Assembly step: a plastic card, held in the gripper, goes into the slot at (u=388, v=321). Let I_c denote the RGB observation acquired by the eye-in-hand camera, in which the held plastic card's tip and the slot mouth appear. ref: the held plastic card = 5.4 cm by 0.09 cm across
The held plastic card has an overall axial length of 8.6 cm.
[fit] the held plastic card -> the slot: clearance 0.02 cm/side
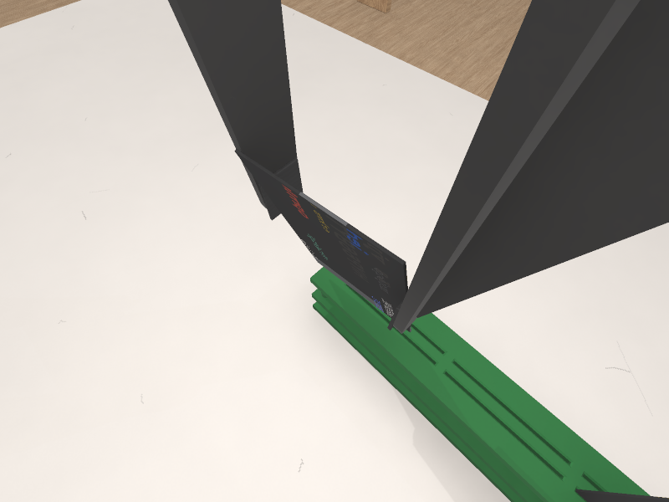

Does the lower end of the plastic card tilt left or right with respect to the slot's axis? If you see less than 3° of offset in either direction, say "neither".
Right

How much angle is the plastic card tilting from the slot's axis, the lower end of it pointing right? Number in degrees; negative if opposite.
9.4

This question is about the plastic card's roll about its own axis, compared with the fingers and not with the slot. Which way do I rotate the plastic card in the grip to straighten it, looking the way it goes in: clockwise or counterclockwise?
clockwise

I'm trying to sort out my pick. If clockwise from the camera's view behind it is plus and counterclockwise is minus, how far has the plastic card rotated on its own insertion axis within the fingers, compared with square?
-4.9°

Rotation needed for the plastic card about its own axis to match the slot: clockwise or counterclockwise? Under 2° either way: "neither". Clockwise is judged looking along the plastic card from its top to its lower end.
Clockwise

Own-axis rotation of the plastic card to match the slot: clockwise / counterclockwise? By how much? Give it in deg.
3.8° clockwise

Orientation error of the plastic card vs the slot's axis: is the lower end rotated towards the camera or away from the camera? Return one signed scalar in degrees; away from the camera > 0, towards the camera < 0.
12.9

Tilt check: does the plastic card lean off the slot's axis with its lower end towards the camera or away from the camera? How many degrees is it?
12.9° away

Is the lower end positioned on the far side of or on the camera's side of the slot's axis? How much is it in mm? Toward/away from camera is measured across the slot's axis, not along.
4.1 mm to the far side

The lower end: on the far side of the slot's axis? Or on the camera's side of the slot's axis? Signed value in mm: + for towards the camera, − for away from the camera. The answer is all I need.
-4.1
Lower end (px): (361, 294)
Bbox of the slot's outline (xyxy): [347, 284, 434, 362]
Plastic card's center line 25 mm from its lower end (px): (352, 277)
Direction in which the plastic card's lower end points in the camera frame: [0.19, 0.39, 0.90]
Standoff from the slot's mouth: 10.0 mm
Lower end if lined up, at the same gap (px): (392, 313)
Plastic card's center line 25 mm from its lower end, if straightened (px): (366, 268)
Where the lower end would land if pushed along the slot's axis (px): (359, 303)
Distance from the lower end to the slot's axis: 15.9 mm
